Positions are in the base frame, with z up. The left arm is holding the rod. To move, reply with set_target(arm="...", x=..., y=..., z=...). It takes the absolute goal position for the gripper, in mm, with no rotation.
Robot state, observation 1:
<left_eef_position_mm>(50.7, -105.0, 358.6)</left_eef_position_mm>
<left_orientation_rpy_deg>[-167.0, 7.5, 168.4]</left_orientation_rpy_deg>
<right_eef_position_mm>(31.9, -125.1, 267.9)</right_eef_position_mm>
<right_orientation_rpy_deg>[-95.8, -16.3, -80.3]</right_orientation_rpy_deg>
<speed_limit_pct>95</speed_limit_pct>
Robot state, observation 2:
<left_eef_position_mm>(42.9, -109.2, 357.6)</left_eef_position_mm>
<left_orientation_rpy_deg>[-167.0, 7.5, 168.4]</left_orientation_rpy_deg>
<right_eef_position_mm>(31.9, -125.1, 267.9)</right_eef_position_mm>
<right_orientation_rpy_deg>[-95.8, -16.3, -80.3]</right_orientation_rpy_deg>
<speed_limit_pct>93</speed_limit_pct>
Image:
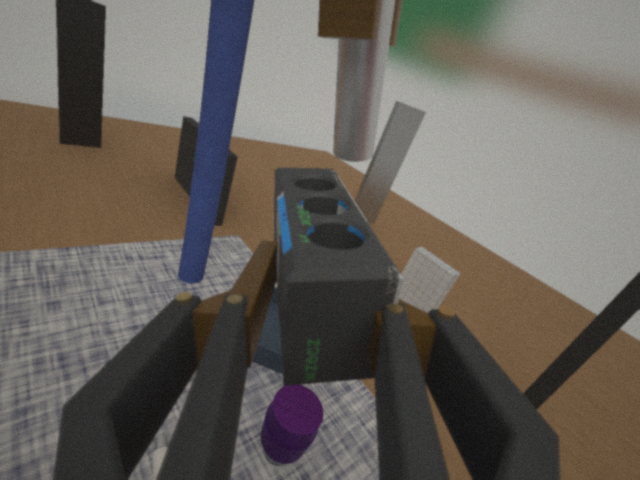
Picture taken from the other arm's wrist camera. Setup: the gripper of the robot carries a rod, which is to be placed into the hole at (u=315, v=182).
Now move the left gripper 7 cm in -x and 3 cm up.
set_target(arm="left", x=-27.1, y=-109.2, z=387.6)

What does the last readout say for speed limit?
93%

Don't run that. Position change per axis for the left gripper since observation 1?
(-7.8, -4.2, -1.0)

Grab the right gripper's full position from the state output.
(31.9, -125.1, 267.9)
